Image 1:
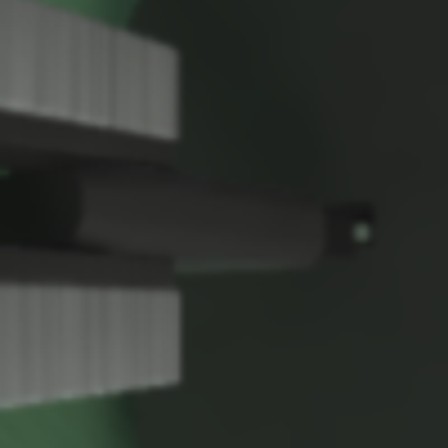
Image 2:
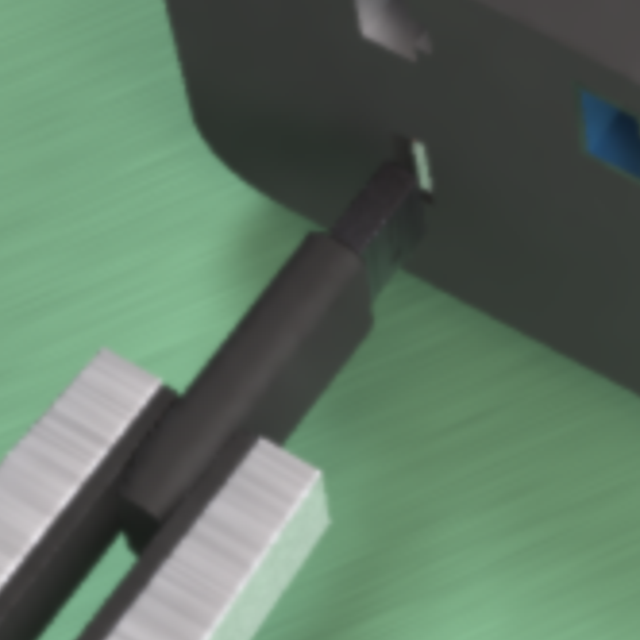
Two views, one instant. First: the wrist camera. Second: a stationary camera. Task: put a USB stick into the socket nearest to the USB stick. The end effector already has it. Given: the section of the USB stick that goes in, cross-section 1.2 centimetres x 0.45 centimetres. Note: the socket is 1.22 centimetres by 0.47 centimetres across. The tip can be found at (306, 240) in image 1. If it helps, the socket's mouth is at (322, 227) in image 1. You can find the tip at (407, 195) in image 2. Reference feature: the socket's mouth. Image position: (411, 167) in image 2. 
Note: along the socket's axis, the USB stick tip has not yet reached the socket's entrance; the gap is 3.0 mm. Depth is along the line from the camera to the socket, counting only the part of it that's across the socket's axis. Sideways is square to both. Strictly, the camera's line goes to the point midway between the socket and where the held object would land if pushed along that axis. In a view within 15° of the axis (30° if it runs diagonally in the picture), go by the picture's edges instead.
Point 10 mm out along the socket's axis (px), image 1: (274, 221)
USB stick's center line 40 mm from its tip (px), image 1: (73, 214)
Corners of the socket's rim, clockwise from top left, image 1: (271, 210), (372, 200), (374, 245), (273, 253)
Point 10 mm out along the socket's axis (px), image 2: (358, 235)
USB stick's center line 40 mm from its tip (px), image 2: (189, 476)
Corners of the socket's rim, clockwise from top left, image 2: (387, 127), (423, 146), (434, 206), (398, 187)
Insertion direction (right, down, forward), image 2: [0.52, -0.68, 0.51]
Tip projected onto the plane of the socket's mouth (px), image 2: (423, 175)
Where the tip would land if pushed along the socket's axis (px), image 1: (320, 241)
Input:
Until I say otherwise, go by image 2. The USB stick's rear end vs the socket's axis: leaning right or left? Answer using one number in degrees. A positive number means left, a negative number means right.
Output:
0
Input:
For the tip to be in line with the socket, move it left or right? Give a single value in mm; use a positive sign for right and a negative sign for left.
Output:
-2
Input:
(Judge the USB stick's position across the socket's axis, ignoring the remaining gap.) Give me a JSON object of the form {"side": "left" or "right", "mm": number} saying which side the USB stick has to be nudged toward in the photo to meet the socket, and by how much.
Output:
{"side": "left", "mm": 2}
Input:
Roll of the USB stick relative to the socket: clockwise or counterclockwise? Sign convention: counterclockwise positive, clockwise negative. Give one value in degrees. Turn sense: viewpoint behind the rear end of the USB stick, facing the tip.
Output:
-2
